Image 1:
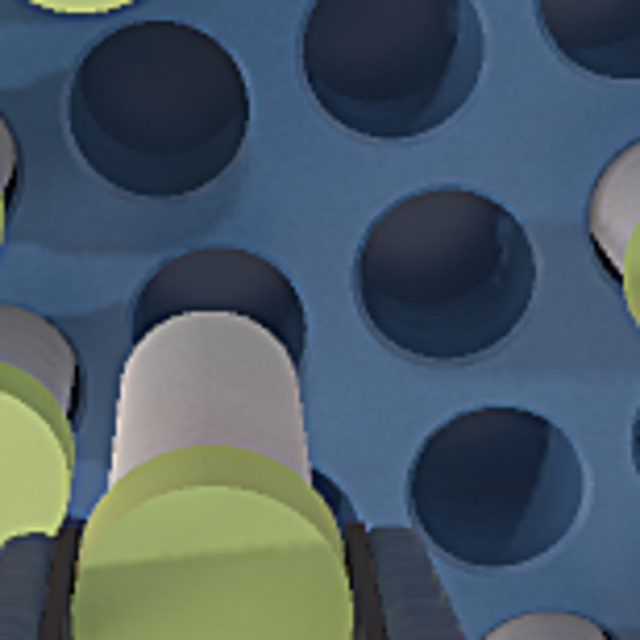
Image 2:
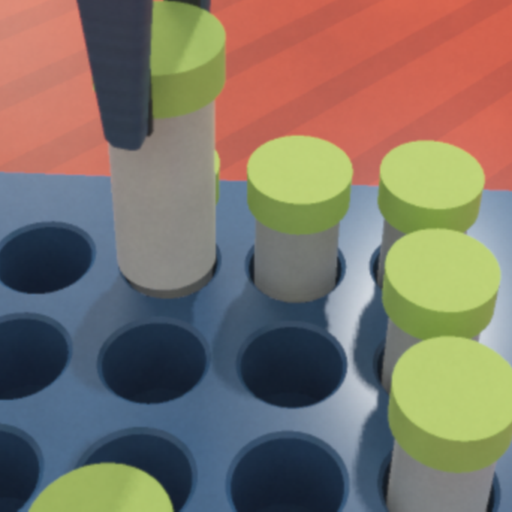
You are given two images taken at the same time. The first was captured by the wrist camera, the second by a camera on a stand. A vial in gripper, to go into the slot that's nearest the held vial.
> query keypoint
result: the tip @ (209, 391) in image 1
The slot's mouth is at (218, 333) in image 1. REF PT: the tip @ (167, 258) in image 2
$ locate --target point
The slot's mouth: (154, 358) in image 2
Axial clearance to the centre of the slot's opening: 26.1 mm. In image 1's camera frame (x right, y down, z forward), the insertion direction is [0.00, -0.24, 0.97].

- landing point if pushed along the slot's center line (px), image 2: (171, 357)
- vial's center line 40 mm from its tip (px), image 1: (211, 576)

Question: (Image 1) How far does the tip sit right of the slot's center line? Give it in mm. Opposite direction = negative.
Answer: -1.1
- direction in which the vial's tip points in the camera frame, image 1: [0.00, -0.24, 0.97]
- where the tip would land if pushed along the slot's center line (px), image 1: (208, 308)
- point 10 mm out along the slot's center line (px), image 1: (219, 364)

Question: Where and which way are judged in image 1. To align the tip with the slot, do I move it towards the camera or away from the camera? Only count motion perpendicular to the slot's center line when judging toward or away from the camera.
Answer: away

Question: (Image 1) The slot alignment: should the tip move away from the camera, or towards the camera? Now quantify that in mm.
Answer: away, 3.0 mm
